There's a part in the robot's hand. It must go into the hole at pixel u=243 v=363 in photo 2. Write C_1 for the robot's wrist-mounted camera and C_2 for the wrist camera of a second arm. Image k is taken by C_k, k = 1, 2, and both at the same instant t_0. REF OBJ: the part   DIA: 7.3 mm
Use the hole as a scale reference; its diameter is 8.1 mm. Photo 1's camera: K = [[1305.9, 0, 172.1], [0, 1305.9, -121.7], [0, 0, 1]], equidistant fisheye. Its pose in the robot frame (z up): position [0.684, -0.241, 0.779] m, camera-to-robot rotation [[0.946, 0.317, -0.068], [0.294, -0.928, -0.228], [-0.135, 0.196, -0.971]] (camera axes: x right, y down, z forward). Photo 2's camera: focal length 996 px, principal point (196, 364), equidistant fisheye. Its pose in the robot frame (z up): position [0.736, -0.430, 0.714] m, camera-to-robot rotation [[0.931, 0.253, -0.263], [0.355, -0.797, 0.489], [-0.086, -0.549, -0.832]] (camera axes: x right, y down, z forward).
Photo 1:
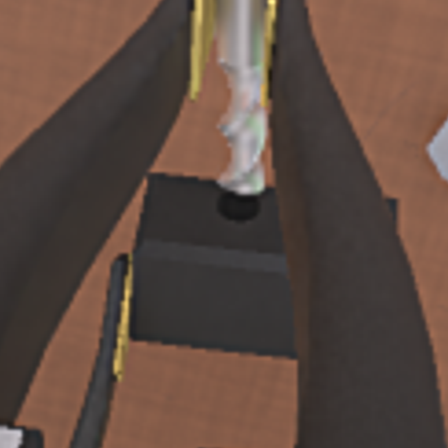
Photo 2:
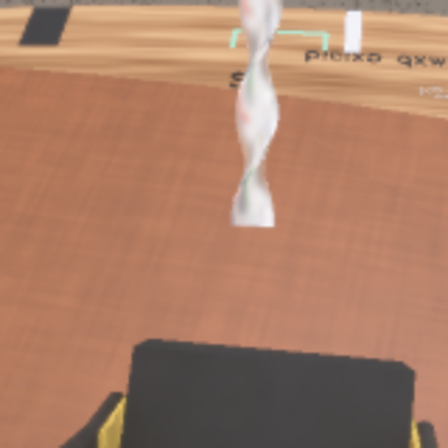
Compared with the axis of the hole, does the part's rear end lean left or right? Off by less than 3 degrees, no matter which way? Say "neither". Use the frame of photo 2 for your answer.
left
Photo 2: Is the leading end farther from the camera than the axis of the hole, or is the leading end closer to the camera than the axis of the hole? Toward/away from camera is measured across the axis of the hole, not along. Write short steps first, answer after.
Photo 2: leading end at (252, 226), hole at (243, 363)
Photo 1: leading end at (241, 183), hole at (238, 205)
Let g be the gap along the axis, d the offset away from photo 2's camera, and s the offset to the right in photo 2
s ≈ -1.1 mm
In photo 2 it looks 22.7 mm out along the axis: 0.97 g - 0.25 d = 22.7
In photo 1 it looks 3.5 mm out along the axis: 0.72 g + 0.7 d + 0.05 s = 3.5
Solving: g = 19.5 mm, d = -15.0 mm
So: closer
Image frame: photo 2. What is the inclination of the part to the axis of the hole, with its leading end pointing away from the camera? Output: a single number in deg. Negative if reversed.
20
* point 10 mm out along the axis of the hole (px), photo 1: (243, 164)
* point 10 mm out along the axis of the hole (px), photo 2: (249, 309)
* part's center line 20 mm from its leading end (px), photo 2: (257, 106)
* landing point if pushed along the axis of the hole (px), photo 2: (239, 339)
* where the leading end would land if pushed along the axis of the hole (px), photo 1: (232, 267)
